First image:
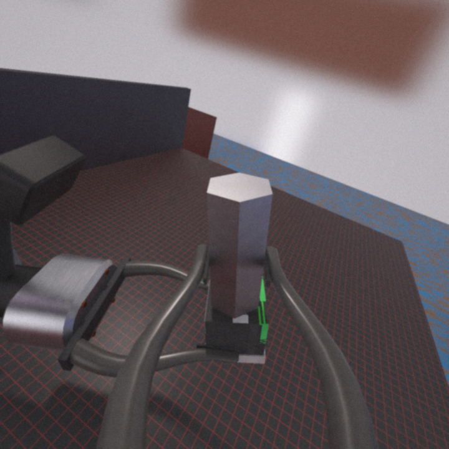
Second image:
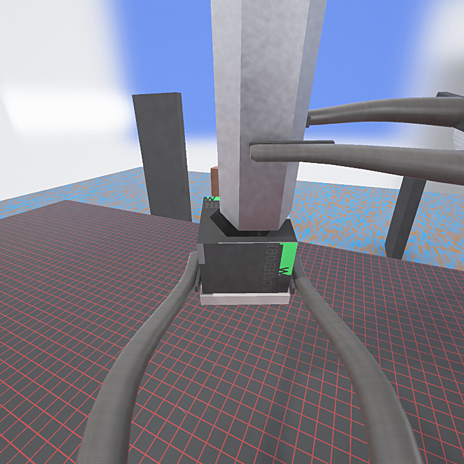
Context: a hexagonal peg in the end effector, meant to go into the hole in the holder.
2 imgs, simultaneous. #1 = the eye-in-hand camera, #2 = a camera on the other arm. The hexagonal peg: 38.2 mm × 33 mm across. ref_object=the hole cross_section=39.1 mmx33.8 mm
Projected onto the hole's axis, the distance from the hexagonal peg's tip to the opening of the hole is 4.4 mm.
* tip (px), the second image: x=255, y=211
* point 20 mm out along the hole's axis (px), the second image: x=245, y=184
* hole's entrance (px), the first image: x=236, y=294
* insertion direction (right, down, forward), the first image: [0.00, 0.84, 0.54]
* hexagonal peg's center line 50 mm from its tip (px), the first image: x=237, y=241
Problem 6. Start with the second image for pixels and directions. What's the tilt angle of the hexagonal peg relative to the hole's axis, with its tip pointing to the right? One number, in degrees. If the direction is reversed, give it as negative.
0.0
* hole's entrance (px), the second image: x=244, y=216
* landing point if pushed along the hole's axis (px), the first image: x=234, y=300
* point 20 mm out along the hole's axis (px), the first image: x=237, y=275
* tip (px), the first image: x=234, y=296
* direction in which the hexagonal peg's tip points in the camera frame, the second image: [0.01, 0.78, 0.62]
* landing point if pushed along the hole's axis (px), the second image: x=255, y=218
